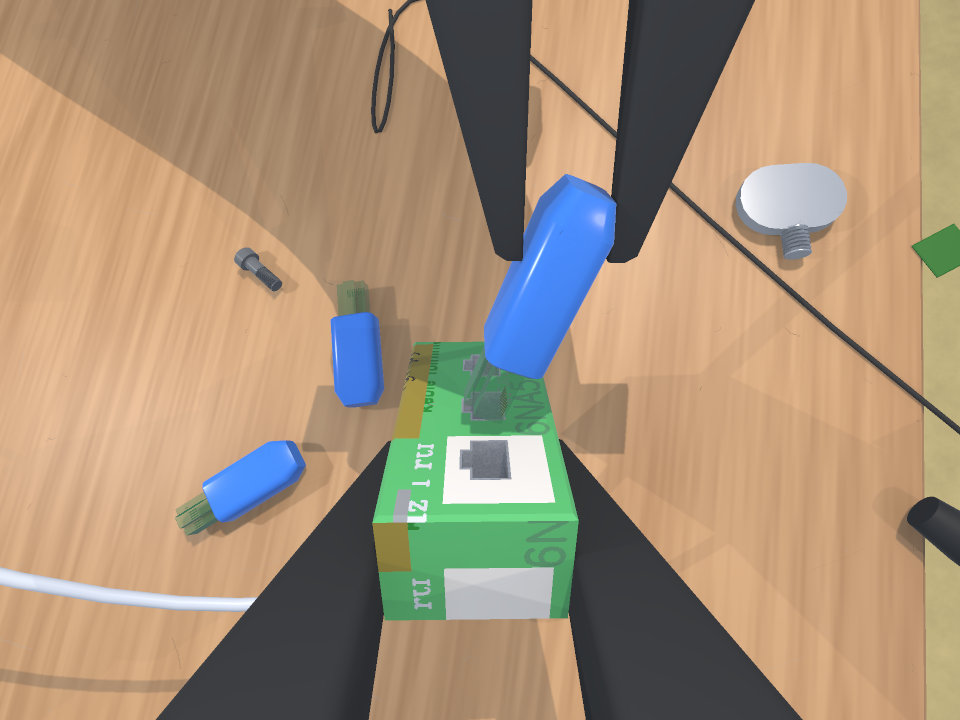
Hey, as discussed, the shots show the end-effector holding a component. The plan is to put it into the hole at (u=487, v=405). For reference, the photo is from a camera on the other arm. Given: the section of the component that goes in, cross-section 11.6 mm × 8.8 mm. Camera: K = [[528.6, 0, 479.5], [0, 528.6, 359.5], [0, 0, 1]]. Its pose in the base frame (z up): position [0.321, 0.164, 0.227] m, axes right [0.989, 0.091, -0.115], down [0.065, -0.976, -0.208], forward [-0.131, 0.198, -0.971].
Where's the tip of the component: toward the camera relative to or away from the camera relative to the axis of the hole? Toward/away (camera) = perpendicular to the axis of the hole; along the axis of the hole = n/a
Toward

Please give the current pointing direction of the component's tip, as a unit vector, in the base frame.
[-0.36, -0.71, -0.60]

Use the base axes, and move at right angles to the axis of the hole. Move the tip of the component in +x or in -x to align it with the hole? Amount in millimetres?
-x, 1.0 mm

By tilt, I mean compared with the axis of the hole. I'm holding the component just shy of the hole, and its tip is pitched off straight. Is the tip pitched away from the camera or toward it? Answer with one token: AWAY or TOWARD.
AWAY

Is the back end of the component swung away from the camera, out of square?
No

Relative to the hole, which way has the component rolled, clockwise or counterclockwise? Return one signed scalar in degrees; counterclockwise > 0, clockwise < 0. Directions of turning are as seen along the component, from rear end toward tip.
1

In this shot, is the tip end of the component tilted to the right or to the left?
It's tilted to the left.

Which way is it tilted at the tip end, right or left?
left

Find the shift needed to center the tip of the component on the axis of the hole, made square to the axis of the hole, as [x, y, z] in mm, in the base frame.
[-1.0, 5.4, -6.7]

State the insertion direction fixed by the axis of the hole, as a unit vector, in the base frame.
[0.00, -0.78, -0.63]
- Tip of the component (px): [486, 404]
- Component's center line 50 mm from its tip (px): [585, 196]
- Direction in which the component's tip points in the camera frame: [-0.35, 0.80, 0.49]
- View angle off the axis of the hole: 58°
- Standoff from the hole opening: 5.6 mm
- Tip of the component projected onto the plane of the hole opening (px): [486, 425]
